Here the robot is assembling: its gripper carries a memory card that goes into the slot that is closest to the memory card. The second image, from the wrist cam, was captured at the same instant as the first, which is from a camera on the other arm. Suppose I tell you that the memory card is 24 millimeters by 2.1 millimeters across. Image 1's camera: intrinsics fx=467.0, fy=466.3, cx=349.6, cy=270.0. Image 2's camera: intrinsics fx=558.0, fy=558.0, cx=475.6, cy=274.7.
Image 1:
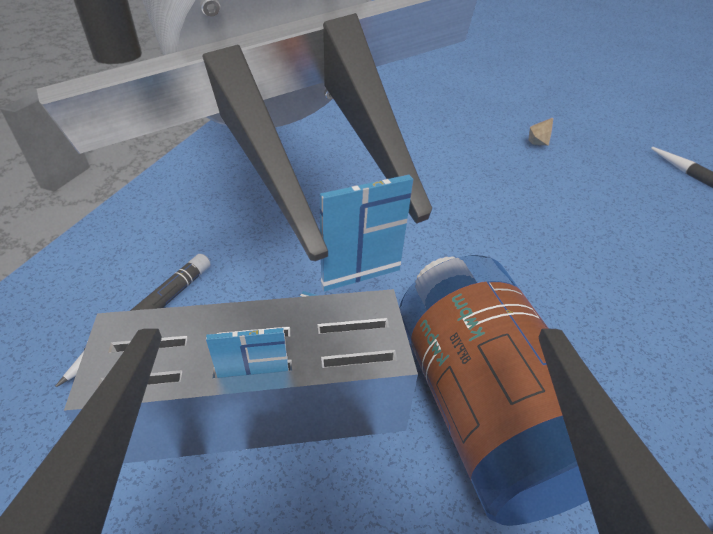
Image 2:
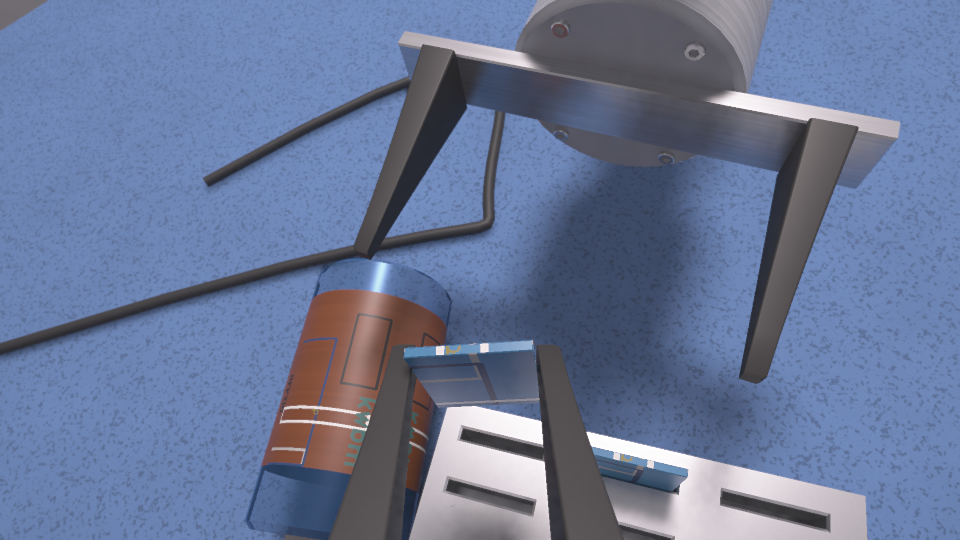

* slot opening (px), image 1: [359, 358]
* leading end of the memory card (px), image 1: [361, 278]
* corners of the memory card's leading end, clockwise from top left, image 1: [321, 287], [396, 266], [399, 270], [323, 292]
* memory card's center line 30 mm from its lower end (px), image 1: [367, 192]
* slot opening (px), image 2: [501, 442]
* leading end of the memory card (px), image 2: [489, 401]
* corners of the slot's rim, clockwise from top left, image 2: [462, 427], [544, 447], [542, 459], [459, 438]
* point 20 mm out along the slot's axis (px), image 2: [493, 426]
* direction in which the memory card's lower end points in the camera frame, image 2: [0.15, 0.49, 0.86]
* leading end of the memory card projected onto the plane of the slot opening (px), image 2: [505, 439]
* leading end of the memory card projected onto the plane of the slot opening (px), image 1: [357, 361]

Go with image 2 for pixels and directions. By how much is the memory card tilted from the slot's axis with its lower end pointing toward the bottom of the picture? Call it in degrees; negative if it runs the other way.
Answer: 1

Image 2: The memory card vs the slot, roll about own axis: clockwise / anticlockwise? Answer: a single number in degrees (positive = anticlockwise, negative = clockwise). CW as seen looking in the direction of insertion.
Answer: 15

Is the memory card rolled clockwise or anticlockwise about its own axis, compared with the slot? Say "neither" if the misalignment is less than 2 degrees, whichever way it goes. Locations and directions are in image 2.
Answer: anticlockwise

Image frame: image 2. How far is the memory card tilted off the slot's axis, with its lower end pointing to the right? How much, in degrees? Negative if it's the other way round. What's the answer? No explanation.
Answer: 0

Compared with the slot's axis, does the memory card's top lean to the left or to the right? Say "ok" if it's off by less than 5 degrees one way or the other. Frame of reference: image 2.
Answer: ok

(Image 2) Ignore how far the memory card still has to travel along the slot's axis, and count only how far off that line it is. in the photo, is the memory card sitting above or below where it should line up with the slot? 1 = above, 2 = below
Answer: 1

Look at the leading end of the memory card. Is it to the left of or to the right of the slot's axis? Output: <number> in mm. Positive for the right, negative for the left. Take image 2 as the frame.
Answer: 1

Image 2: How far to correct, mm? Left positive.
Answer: 1 mm

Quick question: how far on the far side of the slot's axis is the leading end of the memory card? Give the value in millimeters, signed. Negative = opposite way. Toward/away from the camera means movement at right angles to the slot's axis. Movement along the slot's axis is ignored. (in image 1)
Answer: -1

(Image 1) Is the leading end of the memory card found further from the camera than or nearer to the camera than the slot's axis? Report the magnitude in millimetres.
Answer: nearer, 1 mm
